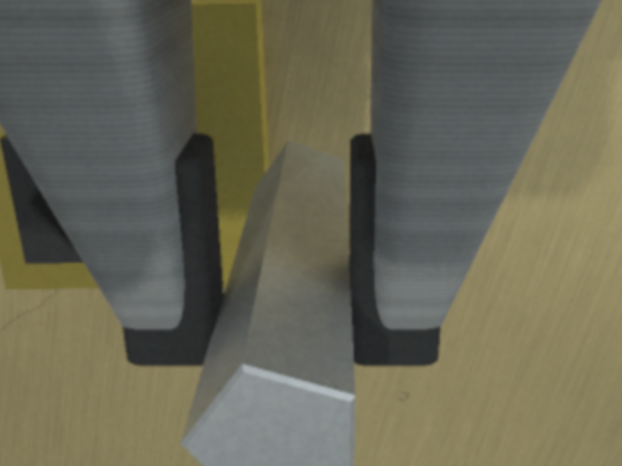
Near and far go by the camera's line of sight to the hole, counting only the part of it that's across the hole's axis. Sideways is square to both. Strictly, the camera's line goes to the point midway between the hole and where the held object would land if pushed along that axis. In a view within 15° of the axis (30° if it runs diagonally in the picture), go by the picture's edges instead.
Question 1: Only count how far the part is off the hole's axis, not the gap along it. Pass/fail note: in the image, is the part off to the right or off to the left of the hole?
Off to the right
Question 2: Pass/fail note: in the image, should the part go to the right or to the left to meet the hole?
To the left
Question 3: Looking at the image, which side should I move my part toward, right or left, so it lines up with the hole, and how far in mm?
Left, 34 mm
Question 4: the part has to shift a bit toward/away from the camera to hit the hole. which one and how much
away, 28 mm
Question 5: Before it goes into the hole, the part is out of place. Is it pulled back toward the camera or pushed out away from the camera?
Pulled back
